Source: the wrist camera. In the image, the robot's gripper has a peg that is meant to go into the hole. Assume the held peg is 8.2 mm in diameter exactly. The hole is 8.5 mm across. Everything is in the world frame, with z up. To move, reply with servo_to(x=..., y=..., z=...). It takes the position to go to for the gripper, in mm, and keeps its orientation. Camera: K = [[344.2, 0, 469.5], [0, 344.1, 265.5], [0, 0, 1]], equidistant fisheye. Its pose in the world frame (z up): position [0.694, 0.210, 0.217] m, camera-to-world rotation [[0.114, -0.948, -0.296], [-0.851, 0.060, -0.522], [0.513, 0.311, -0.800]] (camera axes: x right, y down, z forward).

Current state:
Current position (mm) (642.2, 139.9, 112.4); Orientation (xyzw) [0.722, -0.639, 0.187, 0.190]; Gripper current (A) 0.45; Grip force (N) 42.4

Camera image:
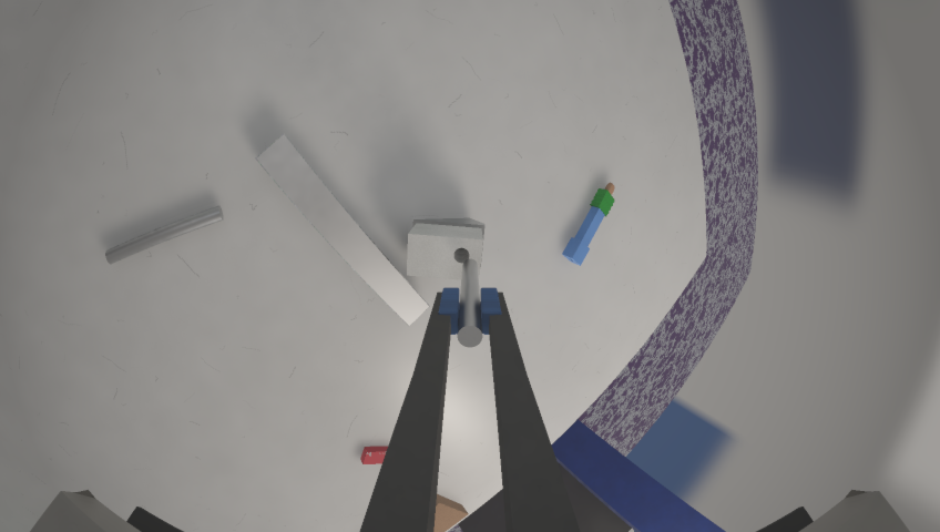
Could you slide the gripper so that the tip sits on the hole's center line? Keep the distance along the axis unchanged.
servo_to(x=646.3, y=144.3, z=109.8)
